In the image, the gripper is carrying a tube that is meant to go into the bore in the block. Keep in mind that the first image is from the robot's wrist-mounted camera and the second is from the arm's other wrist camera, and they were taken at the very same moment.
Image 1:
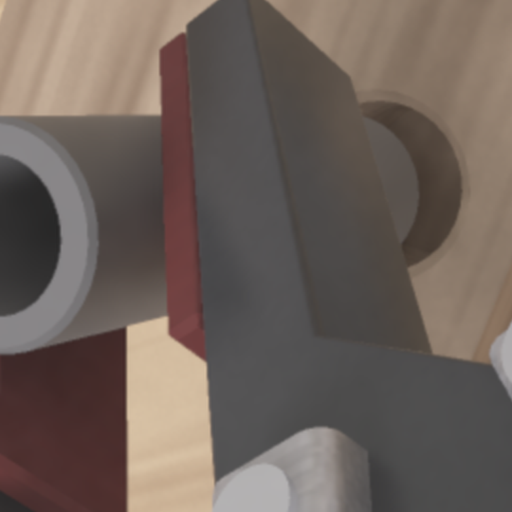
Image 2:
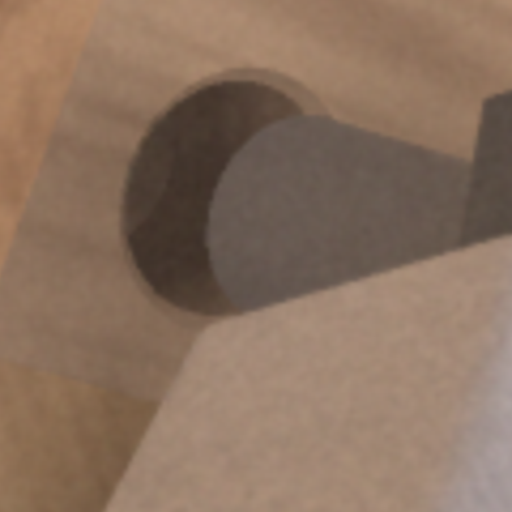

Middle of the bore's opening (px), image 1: [374, 186]
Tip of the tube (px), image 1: [344, 191]
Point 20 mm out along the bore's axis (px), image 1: [284, 197]
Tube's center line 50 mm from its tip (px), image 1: [22, 231]
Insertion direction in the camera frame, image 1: [0.51, 0.00, 0.86]
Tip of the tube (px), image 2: [297, 220]
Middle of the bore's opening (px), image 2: [237, 201]
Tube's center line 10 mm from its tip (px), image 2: [391, 252]
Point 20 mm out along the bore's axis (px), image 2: [422, 265]
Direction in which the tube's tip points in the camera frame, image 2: [-0.68, -0.20, 0.70]
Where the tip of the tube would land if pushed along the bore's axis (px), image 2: [236, 199]
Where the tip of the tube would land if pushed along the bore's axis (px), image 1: [372, 187]

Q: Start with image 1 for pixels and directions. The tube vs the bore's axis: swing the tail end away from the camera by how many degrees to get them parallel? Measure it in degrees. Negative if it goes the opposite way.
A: 0

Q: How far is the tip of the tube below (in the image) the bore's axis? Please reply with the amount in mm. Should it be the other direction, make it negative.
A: 0

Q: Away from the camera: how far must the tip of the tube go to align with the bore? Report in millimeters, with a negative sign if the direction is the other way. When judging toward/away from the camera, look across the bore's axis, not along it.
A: 0

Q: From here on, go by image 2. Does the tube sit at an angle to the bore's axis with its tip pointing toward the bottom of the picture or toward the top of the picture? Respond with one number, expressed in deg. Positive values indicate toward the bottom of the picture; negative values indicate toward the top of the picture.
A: 0

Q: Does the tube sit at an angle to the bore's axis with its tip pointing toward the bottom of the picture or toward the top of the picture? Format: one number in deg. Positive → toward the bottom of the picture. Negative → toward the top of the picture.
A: 0
